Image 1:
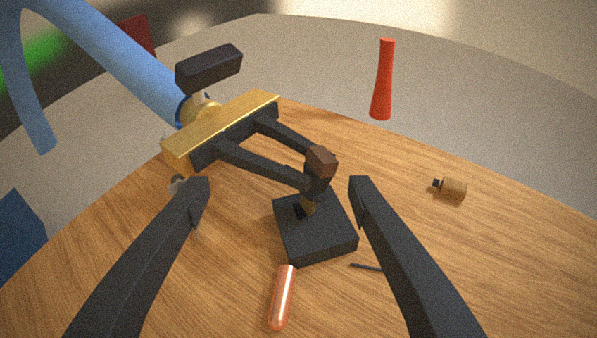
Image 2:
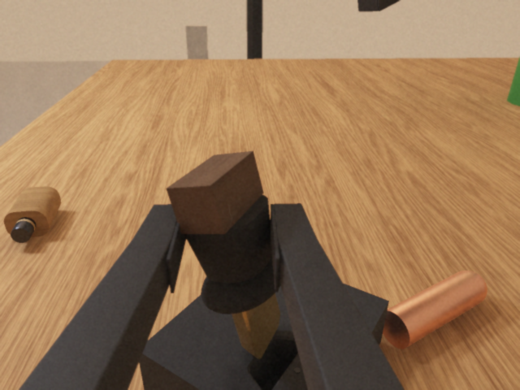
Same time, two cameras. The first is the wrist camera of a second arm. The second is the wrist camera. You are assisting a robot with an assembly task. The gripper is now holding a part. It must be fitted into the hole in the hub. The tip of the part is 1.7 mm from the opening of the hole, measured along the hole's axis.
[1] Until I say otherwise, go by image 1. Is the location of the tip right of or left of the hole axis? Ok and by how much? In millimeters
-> right, 7.6 mm
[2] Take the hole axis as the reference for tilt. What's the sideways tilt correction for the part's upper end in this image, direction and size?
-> Left, 14°
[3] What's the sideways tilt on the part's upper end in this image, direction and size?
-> Right, 14°
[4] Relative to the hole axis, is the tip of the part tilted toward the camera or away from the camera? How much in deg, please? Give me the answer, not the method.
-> toward, 6 deg
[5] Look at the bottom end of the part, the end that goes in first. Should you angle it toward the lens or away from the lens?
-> away
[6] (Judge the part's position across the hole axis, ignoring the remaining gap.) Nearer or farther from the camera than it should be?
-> nearer
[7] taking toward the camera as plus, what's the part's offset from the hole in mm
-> +1.4 mm
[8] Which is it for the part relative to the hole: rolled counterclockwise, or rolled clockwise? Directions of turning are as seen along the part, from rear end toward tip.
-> counterclockwise
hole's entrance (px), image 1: [299, 210]
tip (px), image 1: [307, 209]
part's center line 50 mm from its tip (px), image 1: [319, 168]
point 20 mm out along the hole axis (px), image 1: [298, 196]
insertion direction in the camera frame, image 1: [0.05, 0.74, 0.67]
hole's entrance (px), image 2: [274, 358]
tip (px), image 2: [262, 340]
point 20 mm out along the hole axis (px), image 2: [275, 314]
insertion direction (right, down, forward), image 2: [-0.01, 0.88, 0.47]
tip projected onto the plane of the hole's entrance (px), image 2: [262, 343]
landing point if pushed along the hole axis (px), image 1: [307, 210]
